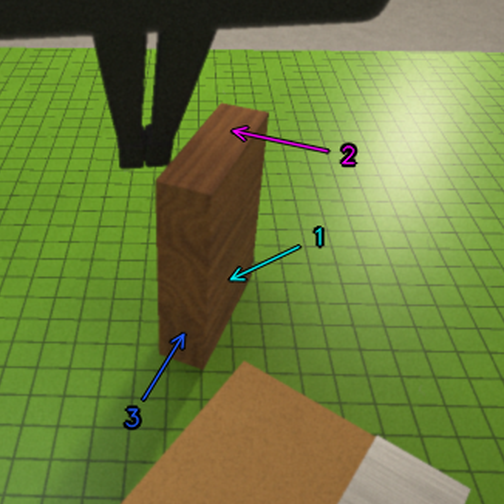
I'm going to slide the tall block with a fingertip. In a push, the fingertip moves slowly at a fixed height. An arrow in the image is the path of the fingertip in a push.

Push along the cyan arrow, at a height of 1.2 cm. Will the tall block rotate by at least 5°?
Yes.
